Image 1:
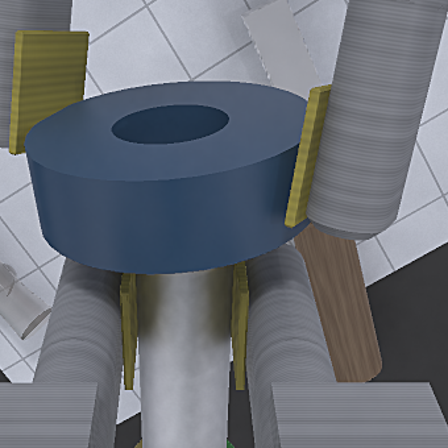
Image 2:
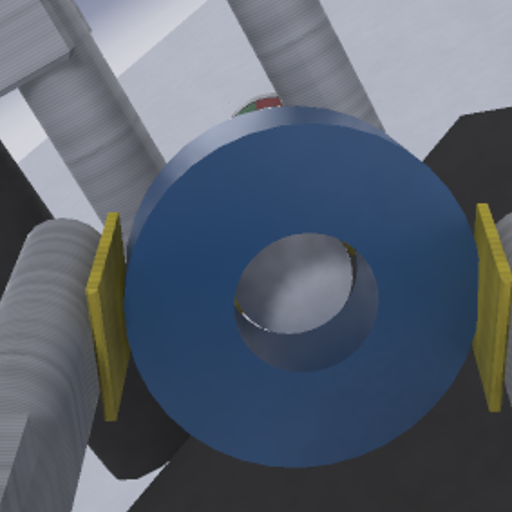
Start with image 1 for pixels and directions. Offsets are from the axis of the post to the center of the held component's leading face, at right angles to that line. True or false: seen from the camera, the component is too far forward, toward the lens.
True
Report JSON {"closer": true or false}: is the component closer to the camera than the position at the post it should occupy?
{"closer": true}
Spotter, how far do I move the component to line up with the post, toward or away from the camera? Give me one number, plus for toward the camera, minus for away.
-2.7 mm
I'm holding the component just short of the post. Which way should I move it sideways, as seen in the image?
Right.
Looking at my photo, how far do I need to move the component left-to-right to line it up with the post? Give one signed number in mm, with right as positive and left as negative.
+1.2 mm
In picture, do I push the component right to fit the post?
Yes
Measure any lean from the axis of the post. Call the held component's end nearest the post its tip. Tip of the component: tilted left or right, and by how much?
Right by 5.0°
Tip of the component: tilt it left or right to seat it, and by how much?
Left by 5.0°
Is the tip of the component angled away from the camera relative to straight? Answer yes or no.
no
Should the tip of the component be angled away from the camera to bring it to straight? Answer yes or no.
yes
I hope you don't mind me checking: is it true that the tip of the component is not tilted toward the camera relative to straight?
No
